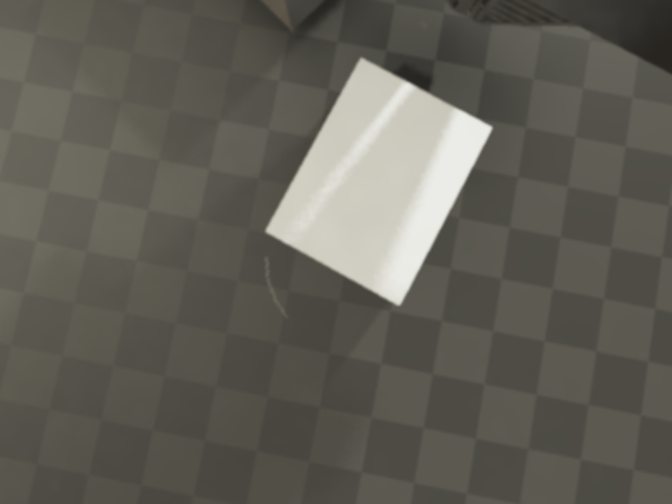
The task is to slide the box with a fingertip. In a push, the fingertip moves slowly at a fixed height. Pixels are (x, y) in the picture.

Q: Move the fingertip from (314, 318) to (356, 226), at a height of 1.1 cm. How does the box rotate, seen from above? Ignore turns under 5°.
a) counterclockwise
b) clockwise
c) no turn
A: c
